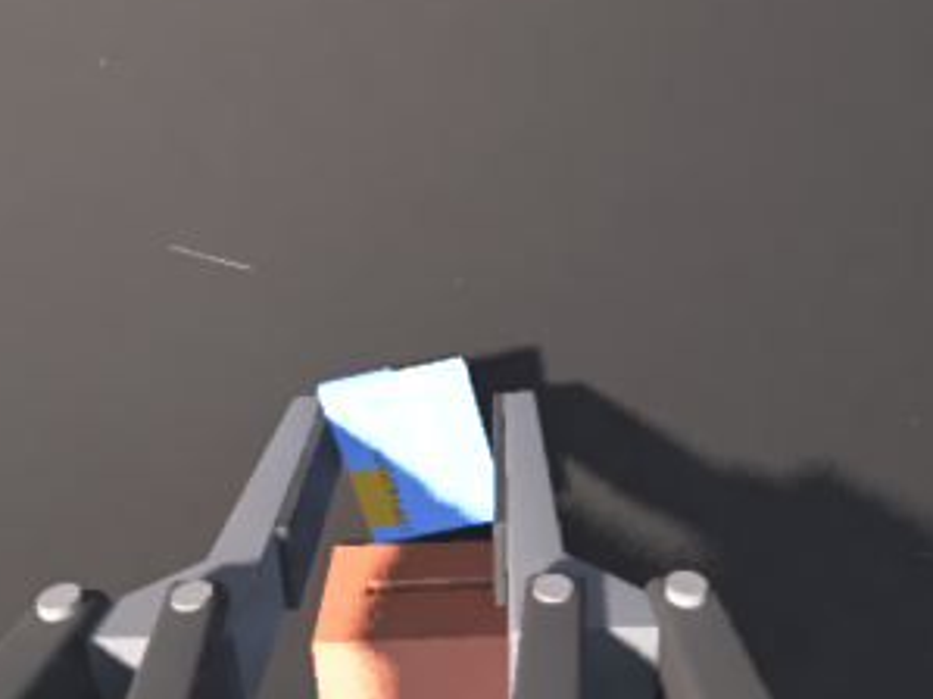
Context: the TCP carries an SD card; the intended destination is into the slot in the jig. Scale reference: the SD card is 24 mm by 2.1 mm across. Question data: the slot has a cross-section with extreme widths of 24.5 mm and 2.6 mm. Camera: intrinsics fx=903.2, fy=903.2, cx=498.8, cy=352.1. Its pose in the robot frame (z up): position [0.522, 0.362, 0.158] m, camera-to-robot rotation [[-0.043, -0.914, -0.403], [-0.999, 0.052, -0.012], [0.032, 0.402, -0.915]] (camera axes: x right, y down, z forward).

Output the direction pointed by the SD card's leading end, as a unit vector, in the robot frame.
[-0.98, -0.19, -0.04]

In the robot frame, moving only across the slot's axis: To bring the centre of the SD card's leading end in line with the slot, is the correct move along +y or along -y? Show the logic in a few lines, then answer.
Move right ≈ -2.2 mm, along [-0.02, -1.00, -0.07]
Move to the far side ≈ 7.7 mm, along [0.00, 0.07, -1.00]
y: -2.2 × -1.0 + 7.7 × 0.07 = 2.7 mm
Final answer: +y

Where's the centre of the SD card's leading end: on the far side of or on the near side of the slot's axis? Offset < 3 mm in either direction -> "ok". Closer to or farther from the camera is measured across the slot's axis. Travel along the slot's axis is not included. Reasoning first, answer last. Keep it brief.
Leading end at [441, 527], slot at [432, 585]
Gap along the axis ≈ 18.4 mm
Pushed straight in, it lands at [446, 610]
Its miss has a component of 26.5 px to the near side
Scale that way ≈ 3.43 px/mm
Offset = 26.5 / 3.43 = 7.7 mm
Final answer: Near side

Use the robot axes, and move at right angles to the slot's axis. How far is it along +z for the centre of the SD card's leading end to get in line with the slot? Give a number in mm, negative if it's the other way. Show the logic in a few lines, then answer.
Move right ≈ -2.2 mm, along [-0.02, -1.00, -0.07]
Move to the far side ≈ 7.7 mm, along [0.00, 0.07, -1.00]
z: -2.2 × -0.07 + 7.7 × -1.0 = -7.5 mm
Final answer: -7.5

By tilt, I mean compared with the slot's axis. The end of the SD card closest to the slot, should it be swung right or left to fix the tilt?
It should be swung left.

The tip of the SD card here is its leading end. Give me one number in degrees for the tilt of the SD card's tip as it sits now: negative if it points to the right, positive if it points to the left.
-12°

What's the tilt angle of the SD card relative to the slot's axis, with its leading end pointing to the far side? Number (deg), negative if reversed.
1

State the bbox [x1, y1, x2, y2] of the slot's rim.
[368, 578, 496, 592]

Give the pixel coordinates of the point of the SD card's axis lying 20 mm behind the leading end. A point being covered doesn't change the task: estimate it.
[410, 433]

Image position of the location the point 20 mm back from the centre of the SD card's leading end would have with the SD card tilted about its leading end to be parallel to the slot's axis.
[435, 427]
